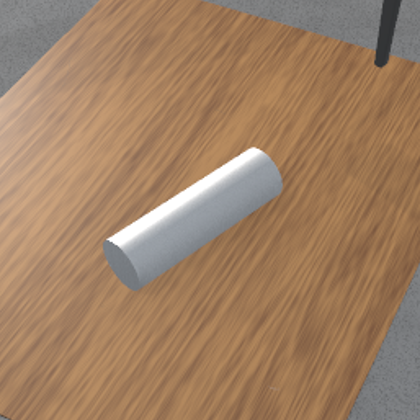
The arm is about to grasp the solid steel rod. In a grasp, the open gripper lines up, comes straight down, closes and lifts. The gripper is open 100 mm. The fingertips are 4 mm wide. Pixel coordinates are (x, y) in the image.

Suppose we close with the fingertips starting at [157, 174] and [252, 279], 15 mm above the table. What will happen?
It's held firmly, and lifts cleanly.
